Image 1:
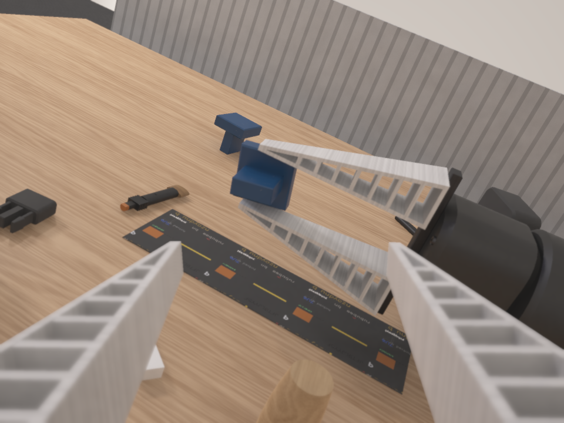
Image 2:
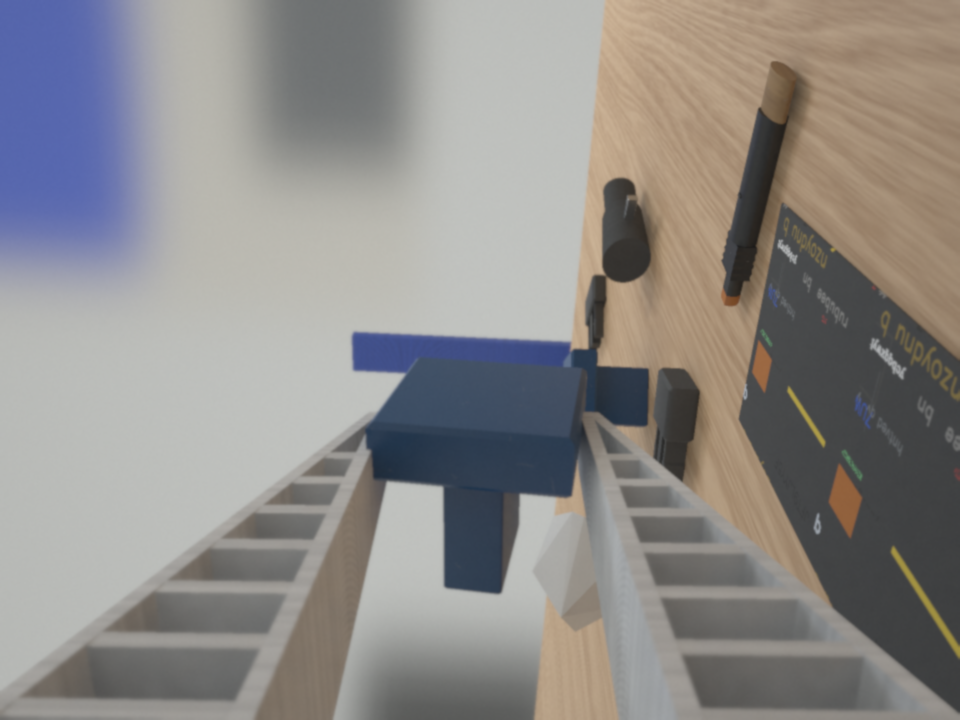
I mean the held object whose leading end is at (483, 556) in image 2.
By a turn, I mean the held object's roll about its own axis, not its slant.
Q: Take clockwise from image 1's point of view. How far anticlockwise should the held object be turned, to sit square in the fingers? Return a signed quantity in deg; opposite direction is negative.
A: -9
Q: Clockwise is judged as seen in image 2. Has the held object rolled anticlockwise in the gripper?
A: No
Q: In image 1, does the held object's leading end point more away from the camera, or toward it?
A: Toward
